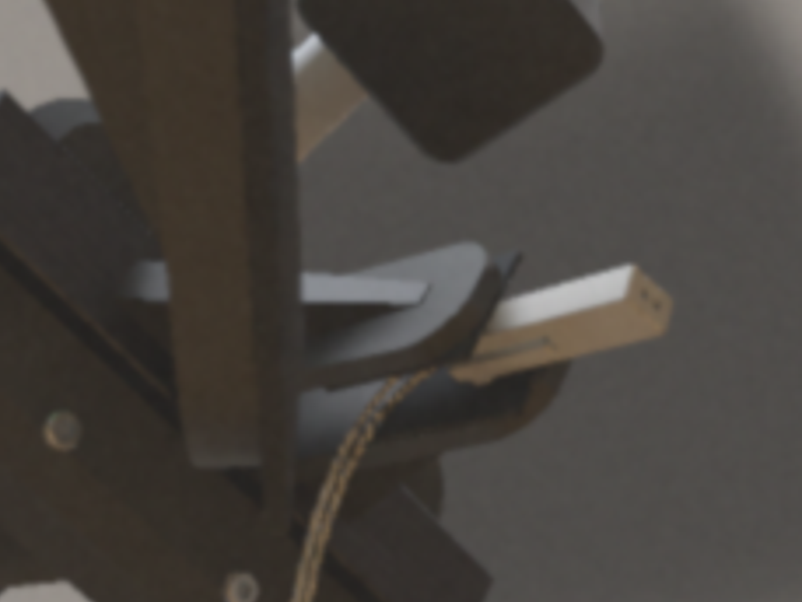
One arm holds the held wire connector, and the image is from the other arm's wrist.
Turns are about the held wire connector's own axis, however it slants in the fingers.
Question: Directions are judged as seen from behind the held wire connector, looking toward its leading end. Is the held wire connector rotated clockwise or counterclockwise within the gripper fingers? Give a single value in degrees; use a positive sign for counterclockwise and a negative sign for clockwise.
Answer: -10
